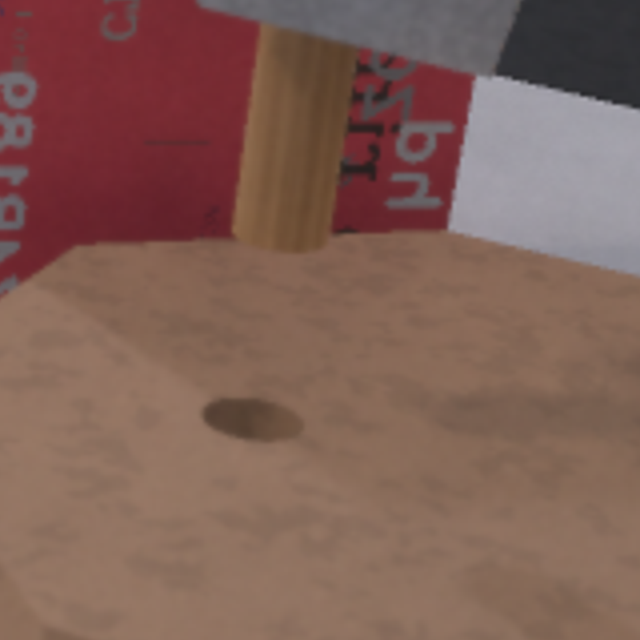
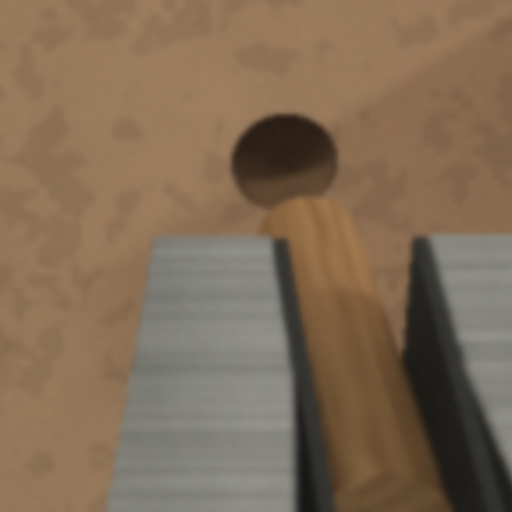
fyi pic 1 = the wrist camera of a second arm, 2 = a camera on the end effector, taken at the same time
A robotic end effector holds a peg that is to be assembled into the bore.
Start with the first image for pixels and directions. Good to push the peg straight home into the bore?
Yes. It's lined up and straight, so push it straight in.
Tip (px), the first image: (280, 235)
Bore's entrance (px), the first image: (252, 419)
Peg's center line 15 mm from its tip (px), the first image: (305, 62)
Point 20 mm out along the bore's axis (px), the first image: (285, 202)
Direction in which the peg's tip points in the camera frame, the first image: [-0.08, 0.89, 0.45]
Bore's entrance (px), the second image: (284, 163)
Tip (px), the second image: (307, 244)
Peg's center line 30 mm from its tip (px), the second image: (358, 433)
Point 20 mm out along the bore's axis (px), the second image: (310, 260)
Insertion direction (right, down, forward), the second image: [0.05, -0.36, 0.93]
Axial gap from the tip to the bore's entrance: 17 mm
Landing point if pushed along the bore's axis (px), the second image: (285, 163)
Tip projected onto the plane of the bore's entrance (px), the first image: (252, 419)
